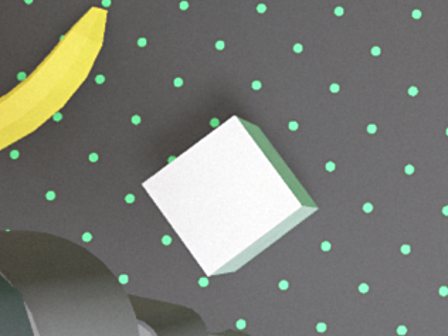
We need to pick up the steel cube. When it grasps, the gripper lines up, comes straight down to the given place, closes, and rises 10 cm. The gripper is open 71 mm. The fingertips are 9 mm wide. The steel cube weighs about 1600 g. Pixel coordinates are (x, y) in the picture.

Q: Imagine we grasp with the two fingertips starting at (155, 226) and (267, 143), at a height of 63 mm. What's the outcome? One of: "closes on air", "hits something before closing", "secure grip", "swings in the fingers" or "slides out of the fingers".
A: closes on air
